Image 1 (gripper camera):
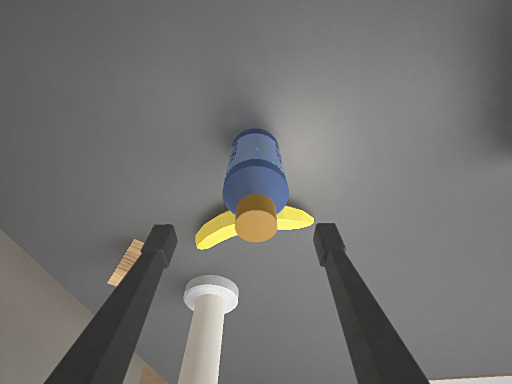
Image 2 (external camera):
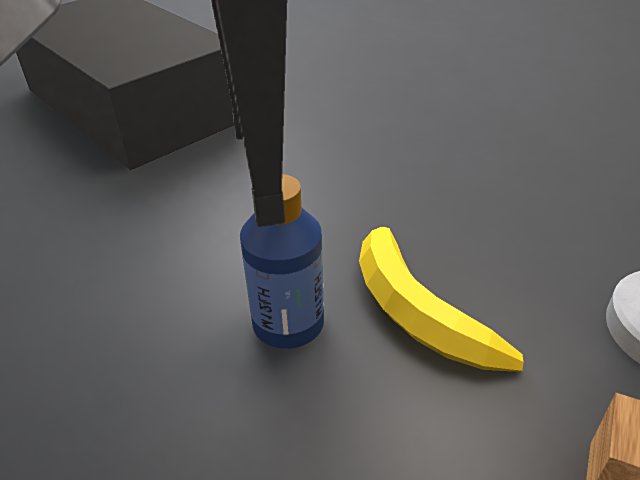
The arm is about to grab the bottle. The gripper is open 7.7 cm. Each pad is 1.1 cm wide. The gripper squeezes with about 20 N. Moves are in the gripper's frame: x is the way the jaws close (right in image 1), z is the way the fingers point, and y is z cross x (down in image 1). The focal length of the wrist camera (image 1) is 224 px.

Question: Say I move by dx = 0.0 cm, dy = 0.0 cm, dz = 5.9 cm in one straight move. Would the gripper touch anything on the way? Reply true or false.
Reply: false

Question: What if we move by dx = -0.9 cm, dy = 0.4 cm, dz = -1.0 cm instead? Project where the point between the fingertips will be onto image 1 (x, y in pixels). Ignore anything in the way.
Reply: (227, 252)

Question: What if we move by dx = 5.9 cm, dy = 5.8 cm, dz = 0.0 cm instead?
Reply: (331, 291)

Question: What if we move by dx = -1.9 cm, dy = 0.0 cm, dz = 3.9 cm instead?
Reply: (220, 193)

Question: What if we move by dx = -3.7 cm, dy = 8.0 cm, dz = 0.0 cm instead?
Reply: (199, 309)

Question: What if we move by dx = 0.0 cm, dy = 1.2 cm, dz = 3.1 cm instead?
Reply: (247, 212)

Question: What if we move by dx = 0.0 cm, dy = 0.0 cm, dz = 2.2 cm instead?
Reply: (246, 208)

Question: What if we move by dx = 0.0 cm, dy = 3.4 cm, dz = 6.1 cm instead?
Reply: (248, 210)

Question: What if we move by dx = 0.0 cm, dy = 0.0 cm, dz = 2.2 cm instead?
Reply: (246, 207)
